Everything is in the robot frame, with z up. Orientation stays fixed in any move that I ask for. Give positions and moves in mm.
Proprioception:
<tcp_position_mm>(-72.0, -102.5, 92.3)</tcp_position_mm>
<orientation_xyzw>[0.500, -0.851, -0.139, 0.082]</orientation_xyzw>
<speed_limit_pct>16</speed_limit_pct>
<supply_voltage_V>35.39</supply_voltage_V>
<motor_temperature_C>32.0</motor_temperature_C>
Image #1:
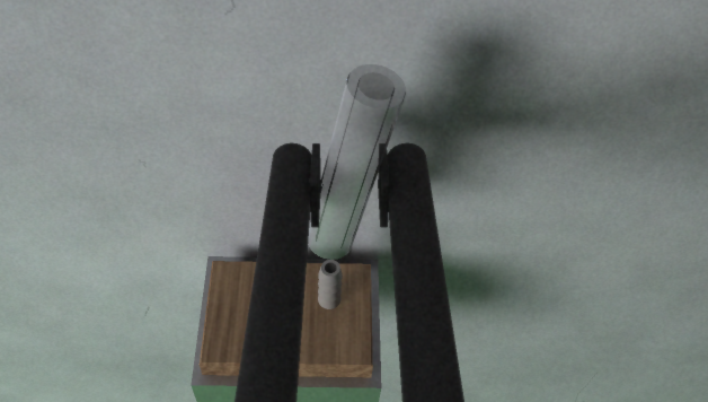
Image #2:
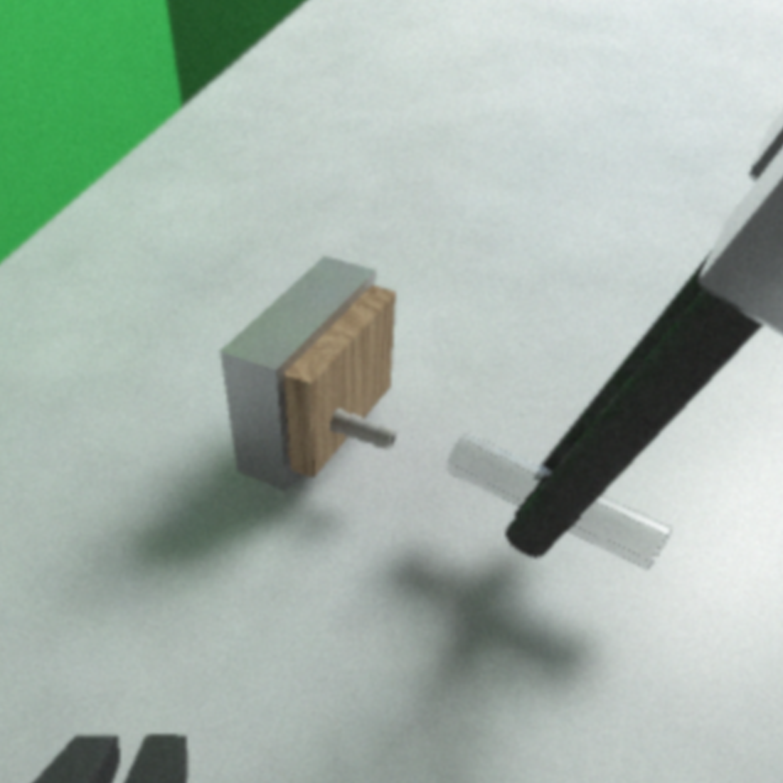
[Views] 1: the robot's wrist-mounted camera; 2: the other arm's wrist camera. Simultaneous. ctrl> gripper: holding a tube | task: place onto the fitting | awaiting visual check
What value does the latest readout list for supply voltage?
35.39 V
